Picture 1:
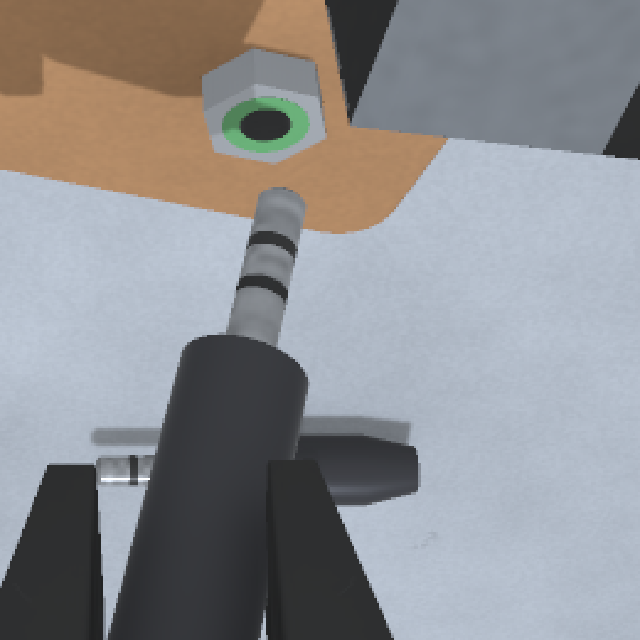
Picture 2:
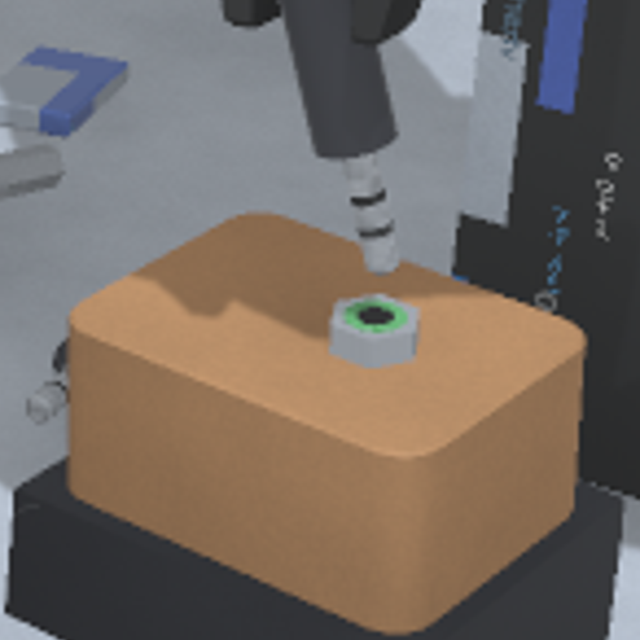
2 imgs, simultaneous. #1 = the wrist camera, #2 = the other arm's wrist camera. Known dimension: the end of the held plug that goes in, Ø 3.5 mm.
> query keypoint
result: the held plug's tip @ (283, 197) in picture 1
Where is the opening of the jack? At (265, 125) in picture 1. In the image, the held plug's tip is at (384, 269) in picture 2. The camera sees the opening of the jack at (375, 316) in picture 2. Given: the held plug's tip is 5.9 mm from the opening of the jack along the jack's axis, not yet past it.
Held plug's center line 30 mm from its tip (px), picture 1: (188, 615)
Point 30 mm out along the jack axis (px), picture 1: (295, 526)
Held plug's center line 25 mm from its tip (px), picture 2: (332, 38)
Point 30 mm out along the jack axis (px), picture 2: (386, 44)
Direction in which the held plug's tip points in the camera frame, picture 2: [0.21, 0.94, 0.28]
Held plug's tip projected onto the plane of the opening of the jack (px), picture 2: (382, 321)
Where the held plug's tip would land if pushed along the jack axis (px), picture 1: (278, 131)
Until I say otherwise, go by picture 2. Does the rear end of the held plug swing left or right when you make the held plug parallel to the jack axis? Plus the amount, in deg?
Right, 14°
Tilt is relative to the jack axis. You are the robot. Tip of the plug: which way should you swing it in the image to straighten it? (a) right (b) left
b
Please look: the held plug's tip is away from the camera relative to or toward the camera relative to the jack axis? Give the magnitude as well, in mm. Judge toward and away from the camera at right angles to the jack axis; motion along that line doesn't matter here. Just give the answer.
Toward, 1 mm
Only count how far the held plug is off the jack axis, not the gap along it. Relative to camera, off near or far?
Near
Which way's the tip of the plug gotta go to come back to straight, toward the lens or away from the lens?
Away
